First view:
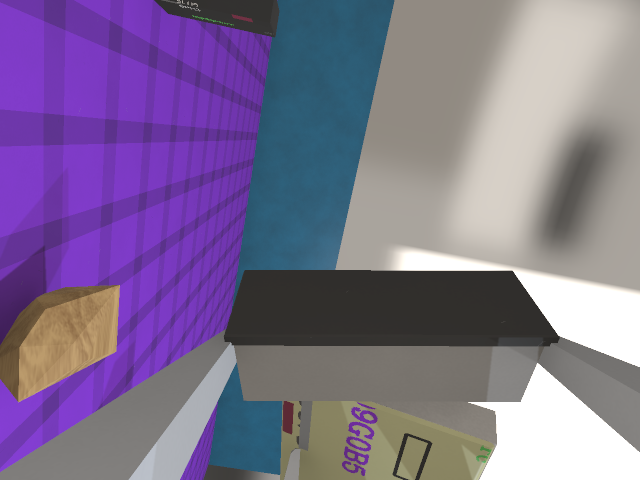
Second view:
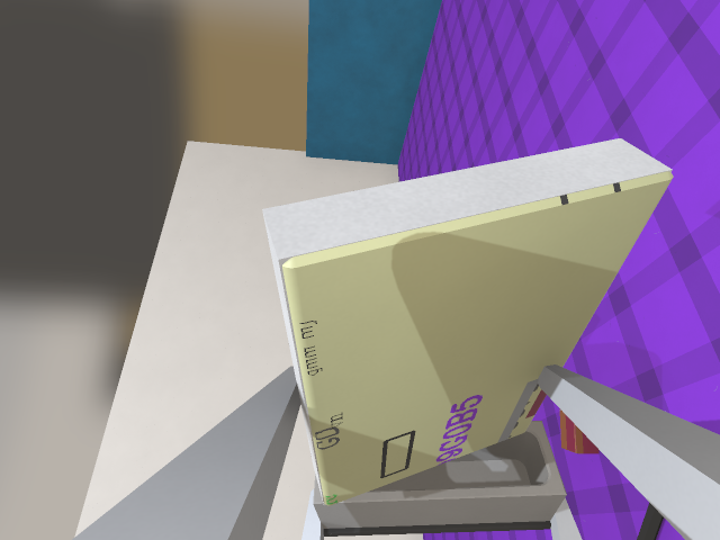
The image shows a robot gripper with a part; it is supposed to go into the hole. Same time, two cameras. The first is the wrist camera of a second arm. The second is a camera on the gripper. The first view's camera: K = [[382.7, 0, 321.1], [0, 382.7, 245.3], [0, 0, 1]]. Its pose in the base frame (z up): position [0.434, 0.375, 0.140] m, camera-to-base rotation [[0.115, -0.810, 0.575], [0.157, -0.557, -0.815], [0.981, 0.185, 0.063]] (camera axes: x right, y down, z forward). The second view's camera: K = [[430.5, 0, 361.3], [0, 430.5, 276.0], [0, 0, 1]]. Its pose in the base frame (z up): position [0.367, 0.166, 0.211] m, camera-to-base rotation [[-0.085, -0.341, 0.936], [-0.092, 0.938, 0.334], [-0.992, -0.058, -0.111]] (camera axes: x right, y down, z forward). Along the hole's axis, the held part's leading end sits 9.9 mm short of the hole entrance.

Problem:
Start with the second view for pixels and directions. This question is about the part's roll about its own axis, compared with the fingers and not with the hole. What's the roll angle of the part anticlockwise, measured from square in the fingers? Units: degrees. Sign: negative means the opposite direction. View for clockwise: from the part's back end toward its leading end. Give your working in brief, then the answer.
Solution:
Across its leading end, its midline runs from [320, 484] to [514, 414]
Square in the fingers, that would run from [316, 448] to [528, 446]
So it's rolled about 19° anticlockwise
Answer: 19

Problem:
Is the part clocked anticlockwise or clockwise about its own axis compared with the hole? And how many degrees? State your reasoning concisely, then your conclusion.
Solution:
Across its leading end, its midline runs from [320, 484] to [514, 414]
Matched to the hole, that would run from [316, 448] to [528, 446]
So it's rolled about 19° anticlockwise
Answer: anticlockwise, 19°

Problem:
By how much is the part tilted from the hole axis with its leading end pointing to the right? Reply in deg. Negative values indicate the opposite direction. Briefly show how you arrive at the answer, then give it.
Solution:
Leading end at [422, 447]
50 mm back along its center line: [445, 348]
If it were straight, that would be at [426, 343]
The difference has a component of 18.8 px to the right
At about 4.61 px/mm, that's 18.8 / 4.61 = 4.1 mm
Its back end leans asin(4.1 / 50) = 5° that way, so its leading end points to the left
Answer: -5

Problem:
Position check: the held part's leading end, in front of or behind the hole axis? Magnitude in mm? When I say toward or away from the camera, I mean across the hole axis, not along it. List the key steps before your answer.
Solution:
The second view: leading end at [422, 447], hole at [433, 459]
The first view: leading end at [385, 390], hole at [376, 367]
Let g be the gap along the axis, d the offset away from the second view's camera, and s the offset to the right in the second view
s ≈ -3.4 mm
In the second view it looks 3.0 mm out along the axis: 0.41 g + 0.91 d + 0.02 s = 3.0
In the first view it looks 6.3 mm out along the axis: 0.65 g - 0.71 d + 0.27 s = 6.3
Solving: g = 9.9 mm, d = -1.1 mm
Answer: in front, 1.1 mm

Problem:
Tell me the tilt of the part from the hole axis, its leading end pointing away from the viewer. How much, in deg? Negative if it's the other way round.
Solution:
1

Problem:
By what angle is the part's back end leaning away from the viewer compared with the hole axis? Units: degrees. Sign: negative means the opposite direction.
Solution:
-1
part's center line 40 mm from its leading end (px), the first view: [368, 464]
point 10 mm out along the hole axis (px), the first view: [374, 389]
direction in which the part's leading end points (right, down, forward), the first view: [0.07, -0.86, -0.50]
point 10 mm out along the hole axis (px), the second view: [434, 445]
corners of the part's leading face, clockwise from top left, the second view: [314, 465], [504, 399], [524, 430], [325, 504]
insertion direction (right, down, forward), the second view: [0.08, 0.73, 0.68]
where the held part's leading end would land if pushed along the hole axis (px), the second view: [422, 461]
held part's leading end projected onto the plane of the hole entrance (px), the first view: [388, 369]

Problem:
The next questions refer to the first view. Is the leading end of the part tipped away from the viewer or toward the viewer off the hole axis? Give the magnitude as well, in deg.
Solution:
away, 3°

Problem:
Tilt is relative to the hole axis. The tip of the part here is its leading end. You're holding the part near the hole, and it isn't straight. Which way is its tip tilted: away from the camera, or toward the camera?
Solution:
away
